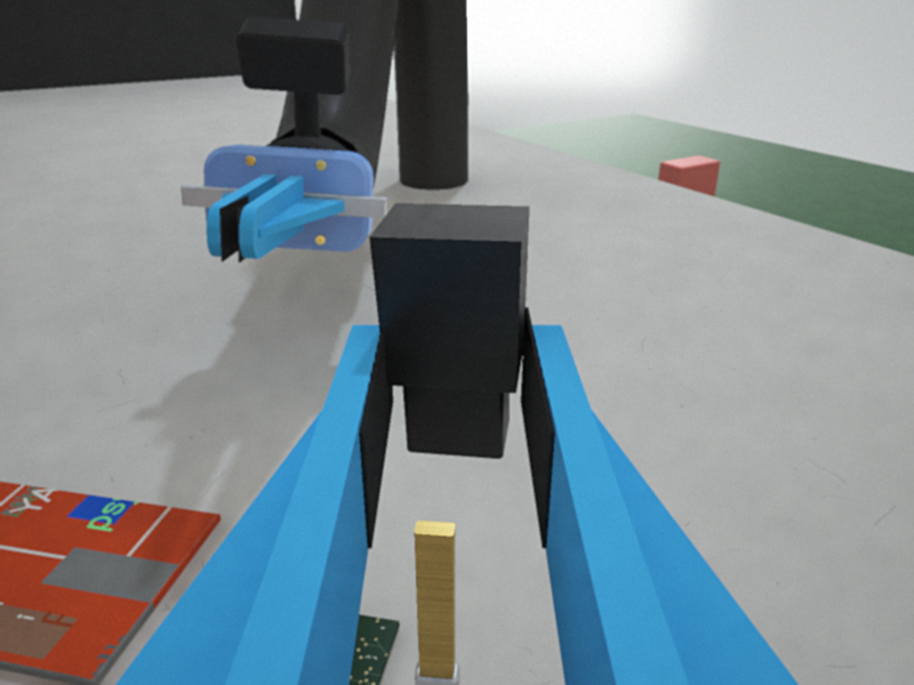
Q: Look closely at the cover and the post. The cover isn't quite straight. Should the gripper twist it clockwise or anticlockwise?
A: anticlockwise
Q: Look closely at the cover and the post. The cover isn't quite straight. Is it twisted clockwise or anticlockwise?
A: clockwise
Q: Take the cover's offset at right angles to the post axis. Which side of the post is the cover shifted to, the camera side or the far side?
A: The camera side, 5 mm.
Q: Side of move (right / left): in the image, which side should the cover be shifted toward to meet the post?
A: Left
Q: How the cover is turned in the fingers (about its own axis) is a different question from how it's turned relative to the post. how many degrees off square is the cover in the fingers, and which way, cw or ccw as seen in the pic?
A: 9.1° cw
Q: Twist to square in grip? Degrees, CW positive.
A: -9.1°
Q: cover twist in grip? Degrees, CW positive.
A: +9.1°
